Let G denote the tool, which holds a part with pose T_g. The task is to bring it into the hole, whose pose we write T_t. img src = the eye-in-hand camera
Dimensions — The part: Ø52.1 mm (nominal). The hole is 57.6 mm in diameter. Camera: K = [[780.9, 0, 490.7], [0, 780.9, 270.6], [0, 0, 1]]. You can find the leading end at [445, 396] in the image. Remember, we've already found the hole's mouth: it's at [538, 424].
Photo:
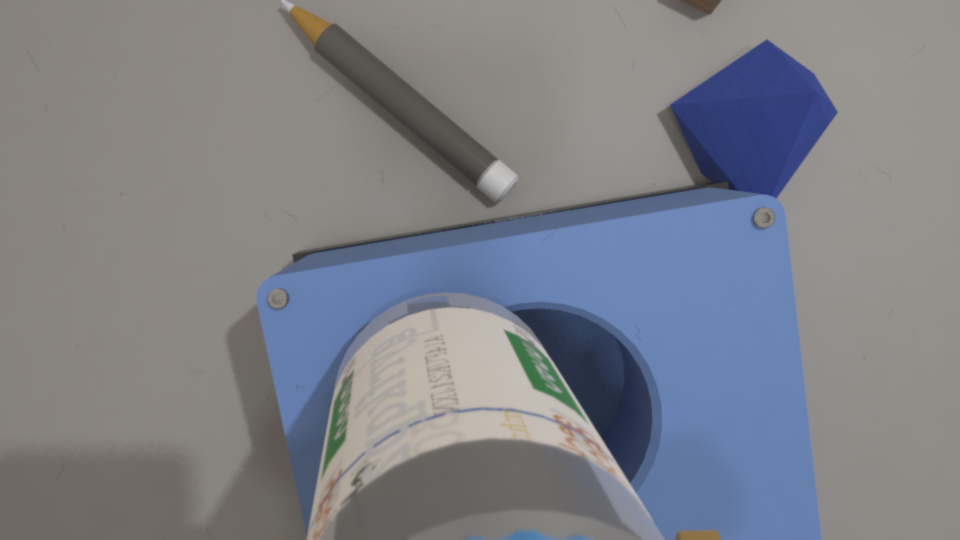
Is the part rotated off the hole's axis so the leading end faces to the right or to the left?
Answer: Left

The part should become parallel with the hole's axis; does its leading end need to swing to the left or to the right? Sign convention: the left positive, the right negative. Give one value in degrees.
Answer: -6

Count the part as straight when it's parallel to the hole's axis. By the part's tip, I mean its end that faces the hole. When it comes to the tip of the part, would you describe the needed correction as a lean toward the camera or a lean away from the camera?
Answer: Away

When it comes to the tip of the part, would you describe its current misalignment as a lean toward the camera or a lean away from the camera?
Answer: Toward

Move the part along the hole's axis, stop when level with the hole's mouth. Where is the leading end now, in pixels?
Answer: [446, 389]

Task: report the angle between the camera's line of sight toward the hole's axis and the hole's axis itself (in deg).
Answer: 20

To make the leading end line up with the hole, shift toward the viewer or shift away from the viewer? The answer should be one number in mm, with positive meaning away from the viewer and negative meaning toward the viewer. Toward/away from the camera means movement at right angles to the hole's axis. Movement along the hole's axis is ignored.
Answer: 10

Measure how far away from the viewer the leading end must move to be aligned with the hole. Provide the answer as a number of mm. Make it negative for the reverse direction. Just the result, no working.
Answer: 10

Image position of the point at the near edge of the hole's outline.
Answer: [533, 310]

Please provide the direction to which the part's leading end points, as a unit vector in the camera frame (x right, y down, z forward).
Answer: [-0.13, -0.21, 0.97]

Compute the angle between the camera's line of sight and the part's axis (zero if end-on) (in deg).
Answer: 22

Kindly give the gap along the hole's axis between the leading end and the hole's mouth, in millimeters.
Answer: 6

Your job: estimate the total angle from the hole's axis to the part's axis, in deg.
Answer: 8

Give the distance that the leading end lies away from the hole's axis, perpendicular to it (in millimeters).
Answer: 24
